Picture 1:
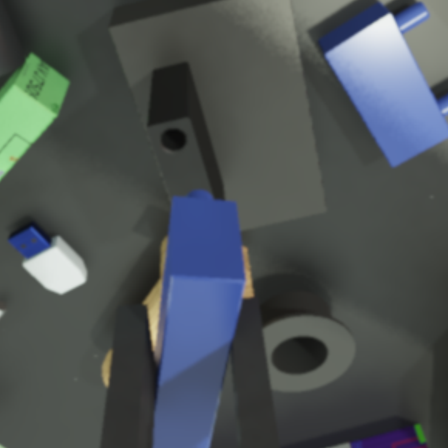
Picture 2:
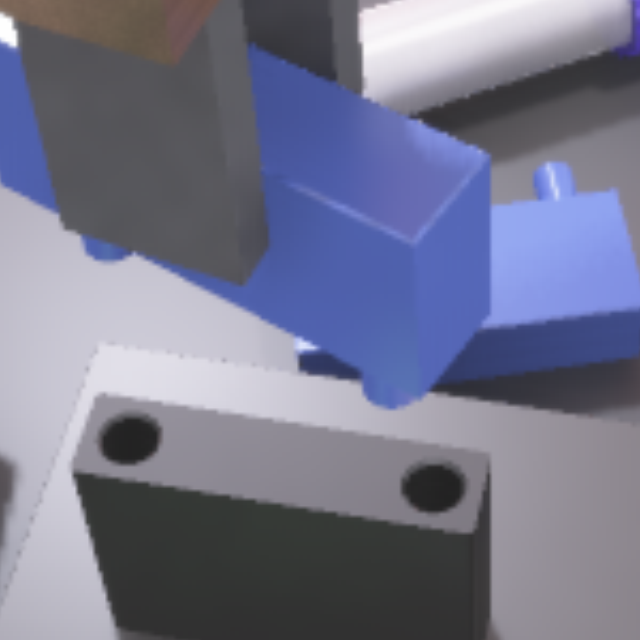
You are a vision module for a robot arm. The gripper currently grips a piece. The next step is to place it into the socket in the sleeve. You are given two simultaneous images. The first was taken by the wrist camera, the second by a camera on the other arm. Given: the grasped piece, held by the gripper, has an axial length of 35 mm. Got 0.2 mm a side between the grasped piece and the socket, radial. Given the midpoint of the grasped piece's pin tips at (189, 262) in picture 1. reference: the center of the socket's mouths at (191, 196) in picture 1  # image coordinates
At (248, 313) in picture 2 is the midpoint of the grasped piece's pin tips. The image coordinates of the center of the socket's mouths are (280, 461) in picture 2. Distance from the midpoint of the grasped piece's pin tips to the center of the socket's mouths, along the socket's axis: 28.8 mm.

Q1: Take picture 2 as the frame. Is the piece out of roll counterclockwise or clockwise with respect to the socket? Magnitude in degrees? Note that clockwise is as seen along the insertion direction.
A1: Clockwise, 22°

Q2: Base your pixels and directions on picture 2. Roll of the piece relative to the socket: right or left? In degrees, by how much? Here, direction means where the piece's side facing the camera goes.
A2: Left, 22°

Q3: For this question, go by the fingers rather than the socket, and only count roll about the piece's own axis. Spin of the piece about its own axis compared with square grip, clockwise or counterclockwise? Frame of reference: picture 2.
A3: Clockwise

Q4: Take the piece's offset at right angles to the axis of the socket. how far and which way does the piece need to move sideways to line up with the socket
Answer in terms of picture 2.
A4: 1.2 mm right

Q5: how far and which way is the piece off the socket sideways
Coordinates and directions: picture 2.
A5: 1.2 mm left
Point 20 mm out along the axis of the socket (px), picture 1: (192, 241)
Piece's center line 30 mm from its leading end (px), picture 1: (190, 361)
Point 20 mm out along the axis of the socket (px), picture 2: (266, 359)
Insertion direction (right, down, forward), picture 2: [0.01, 0.59, 0.81]
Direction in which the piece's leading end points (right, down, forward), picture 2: [0.01, 0.59, 0.81]
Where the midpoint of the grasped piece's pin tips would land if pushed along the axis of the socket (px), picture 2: (270, 464)
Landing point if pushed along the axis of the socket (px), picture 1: (188, 194)
